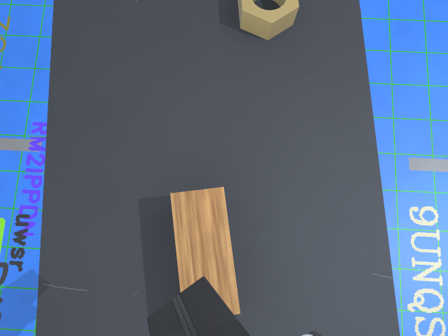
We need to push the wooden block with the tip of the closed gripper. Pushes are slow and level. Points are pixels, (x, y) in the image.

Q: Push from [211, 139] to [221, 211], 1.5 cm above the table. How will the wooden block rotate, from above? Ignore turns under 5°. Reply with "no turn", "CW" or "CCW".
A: CW
